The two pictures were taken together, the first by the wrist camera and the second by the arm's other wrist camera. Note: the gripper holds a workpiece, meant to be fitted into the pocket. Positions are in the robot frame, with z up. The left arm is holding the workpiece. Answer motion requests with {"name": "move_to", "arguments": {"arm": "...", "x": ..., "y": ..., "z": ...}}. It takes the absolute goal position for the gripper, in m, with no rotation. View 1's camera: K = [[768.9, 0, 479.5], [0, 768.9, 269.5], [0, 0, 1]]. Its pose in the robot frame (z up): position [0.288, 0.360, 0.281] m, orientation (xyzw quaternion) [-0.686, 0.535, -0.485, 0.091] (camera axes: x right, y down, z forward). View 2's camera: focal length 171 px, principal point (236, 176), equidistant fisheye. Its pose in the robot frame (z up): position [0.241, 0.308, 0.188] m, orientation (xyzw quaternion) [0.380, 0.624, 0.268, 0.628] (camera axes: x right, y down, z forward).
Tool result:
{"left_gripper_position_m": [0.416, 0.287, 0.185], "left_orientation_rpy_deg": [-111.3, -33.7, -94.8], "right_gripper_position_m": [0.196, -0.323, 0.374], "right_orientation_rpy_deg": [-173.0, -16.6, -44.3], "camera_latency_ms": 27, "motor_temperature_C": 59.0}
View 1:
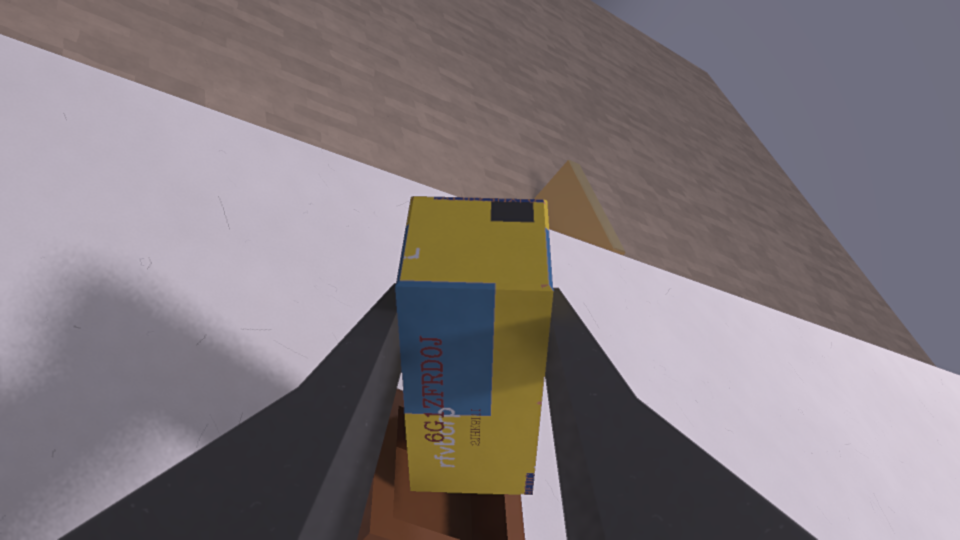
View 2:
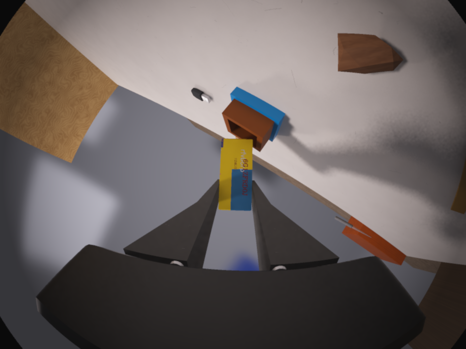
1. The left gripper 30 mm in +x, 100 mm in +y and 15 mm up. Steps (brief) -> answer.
Now at [0.416, 0.287, 0.185]
Move by [0.030, 0.100, 0.015]
x: 0.416 + 0.030 = 0.446
y: 0.287 + 0.100 = 0.387
z: 0.185 + 0.015 = 0.200
Answer: {"name": "move_to", "arguments": {"arm": "left", "x": 0.446, "y": 0.387, "z": 0.200}}
